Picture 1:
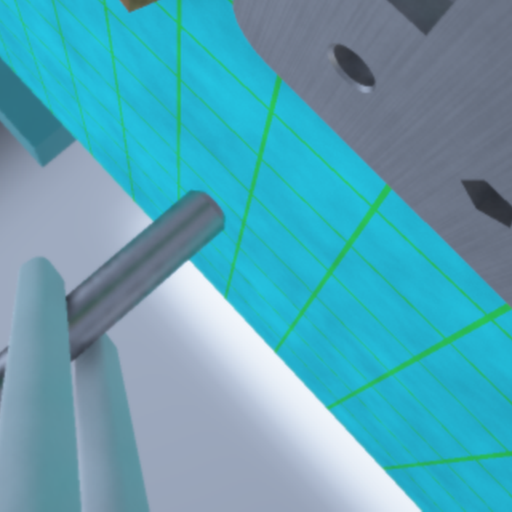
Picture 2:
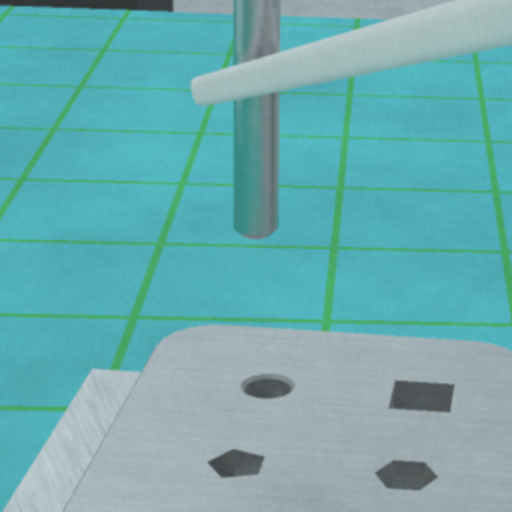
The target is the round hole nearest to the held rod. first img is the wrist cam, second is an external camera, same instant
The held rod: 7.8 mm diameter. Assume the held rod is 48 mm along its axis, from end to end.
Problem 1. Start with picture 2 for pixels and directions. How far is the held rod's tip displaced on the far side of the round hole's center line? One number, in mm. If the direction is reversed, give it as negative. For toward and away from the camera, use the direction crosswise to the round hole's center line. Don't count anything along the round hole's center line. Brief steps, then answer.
Picture 2: tip at (255, 233), round hole at (267, 386)
Picture 1: tip at (212, 204), round hole at (351, 68)
Let g be the gap along the axis, d the offset away from picture 2's camera, and s the offset to the right in picture 2
s ≈ -2.2 mm
In picture 2 it looks 26.4 mm out along the axis: 0.89 g + 0.46 d = 26.4
In picture 1 it looks 2.0 mm across the axis (down is positive): -0.96 d - 0.28 s = 2.0
Solving: g = 30.4 mm, d = -1.4 mm
Answer: -1.4
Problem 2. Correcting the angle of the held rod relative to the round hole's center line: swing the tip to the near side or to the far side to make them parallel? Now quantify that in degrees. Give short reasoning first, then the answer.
Tip at (255, 233)
30 mm back along its center line: (256, 68)
If it were straight, that would be at (256, 68)
The difference has a component of 0.0 px to the far side
At about 1.68 px/mm, that's 0.0 / 1.68 = 0.0 mm
Its tail end leans asin(0.0 / 30) = 0° that way
Answer: 0°
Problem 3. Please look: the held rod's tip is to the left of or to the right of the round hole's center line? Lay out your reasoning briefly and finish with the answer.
Tip at (255, 233), round hole at (267, 386)
Gap along the axis ≈ 30.5 mm
Pushed straight in, it lands at (255, 389)
Its miss has a component of 12.6 px left
Scale that way ≈ 5.59 px/mm
Offset = 12.6 / 5.59 = 2.3 mm
Answer: left
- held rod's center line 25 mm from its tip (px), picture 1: (88, 312)
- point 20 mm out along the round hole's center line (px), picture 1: (256, 149)
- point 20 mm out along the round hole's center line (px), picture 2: (268, 284)
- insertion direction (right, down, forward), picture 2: [-0.05, 0.95, 0.31]
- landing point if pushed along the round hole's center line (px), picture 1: (356, 80)
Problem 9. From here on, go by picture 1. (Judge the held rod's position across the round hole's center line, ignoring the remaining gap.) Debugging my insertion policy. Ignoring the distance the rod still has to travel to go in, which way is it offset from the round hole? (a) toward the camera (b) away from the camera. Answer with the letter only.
b
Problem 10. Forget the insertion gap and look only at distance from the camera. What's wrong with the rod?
Too far from the camera.
